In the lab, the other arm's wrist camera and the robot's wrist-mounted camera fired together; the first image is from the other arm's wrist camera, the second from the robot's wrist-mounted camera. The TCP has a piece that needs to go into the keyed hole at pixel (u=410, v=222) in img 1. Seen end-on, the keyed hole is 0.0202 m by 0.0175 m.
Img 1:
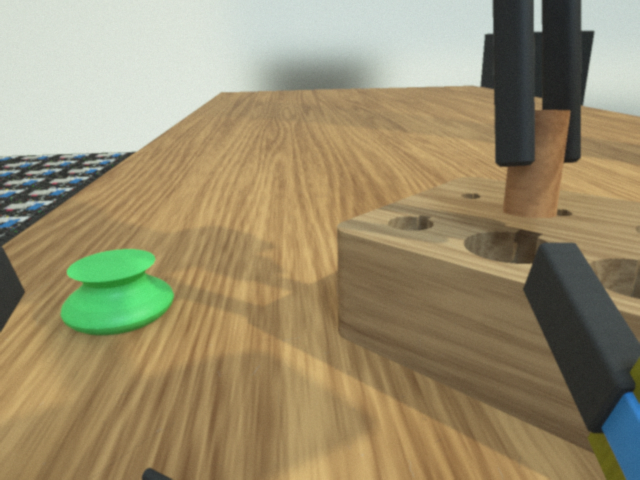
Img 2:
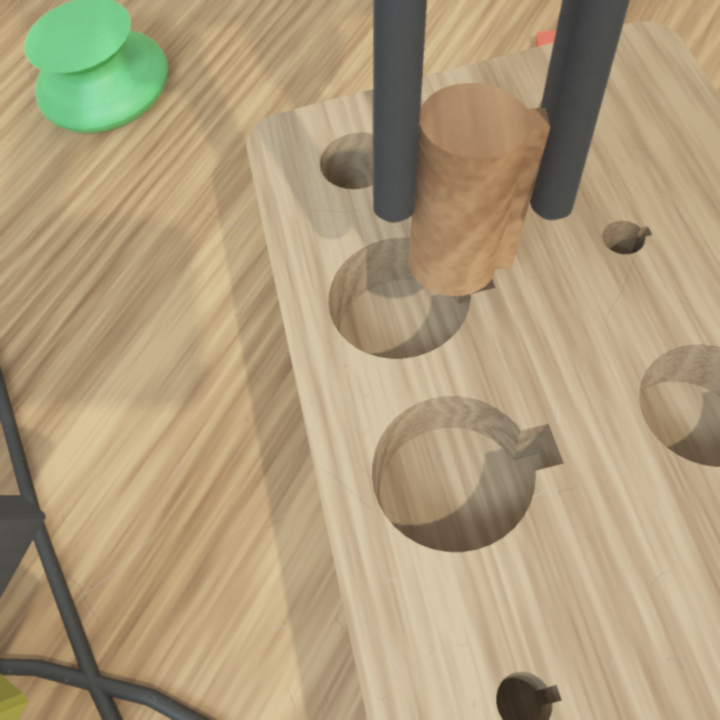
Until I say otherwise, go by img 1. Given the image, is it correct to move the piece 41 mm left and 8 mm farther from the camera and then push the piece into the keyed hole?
No. Tilt the piece's top 7° closer to the camera, pivoting on its bottom. Turn it 12° counterclockwise, as seen from its top. Then make that move, and guide it straight in.

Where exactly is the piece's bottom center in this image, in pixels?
[528, 213]

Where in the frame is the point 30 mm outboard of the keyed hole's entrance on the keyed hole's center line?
[414, 145]

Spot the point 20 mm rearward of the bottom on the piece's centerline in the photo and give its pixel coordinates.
[536, 154]

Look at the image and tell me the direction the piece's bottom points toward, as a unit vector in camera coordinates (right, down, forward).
[-0.02, 0.97, 0.24]

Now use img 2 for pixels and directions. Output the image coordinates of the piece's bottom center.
[452, 260]

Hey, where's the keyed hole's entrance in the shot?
[356, 159]

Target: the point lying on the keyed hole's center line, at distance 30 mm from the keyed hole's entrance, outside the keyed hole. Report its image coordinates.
[339, 52]

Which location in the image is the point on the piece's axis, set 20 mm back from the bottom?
[463, 186]

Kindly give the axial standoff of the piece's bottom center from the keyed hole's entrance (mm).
9

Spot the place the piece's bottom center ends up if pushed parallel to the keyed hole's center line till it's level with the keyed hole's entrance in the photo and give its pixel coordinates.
[452, 286]

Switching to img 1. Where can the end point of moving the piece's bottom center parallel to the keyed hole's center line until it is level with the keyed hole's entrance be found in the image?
[525, 238]

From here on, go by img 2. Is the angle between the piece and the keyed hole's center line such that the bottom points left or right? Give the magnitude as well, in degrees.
6° left
